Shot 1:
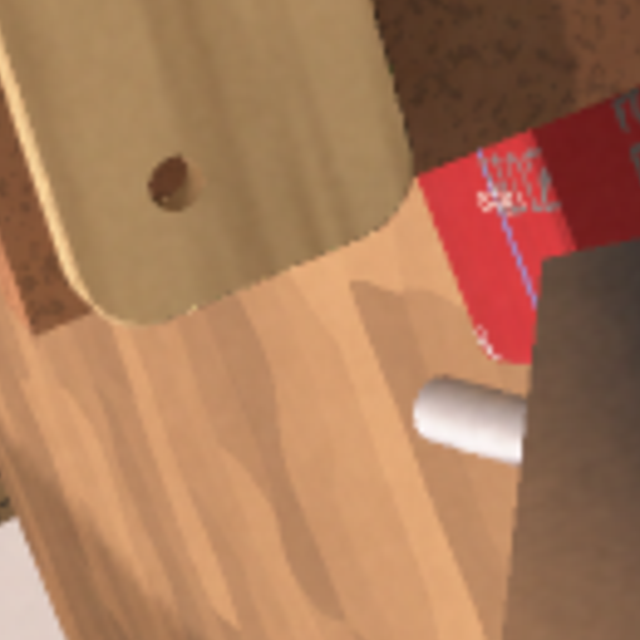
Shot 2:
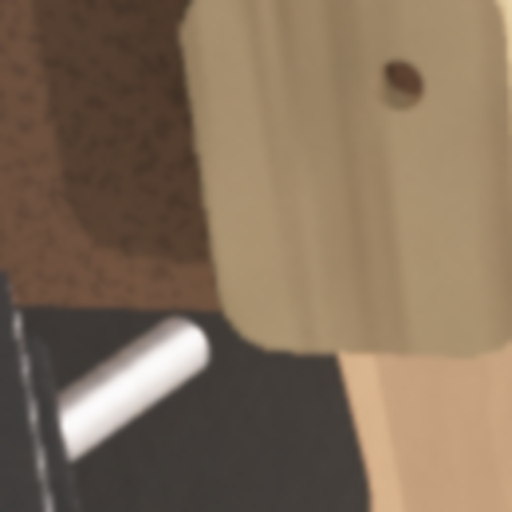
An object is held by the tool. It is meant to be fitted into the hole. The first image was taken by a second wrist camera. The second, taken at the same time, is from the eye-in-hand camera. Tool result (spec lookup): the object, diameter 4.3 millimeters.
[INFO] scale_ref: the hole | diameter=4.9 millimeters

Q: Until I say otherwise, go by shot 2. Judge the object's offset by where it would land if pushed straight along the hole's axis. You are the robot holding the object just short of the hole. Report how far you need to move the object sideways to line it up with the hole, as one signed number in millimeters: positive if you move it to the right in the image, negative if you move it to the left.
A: -1 mm

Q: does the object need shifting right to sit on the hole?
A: no

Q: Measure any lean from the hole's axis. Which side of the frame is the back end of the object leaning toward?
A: Left

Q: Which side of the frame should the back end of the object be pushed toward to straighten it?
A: Right

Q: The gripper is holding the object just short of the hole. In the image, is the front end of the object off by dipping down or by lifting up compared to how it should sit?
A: up

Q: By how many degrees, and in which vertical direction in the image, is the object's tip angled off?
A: 6° up

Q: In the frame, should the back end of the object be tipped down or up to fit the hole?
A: up
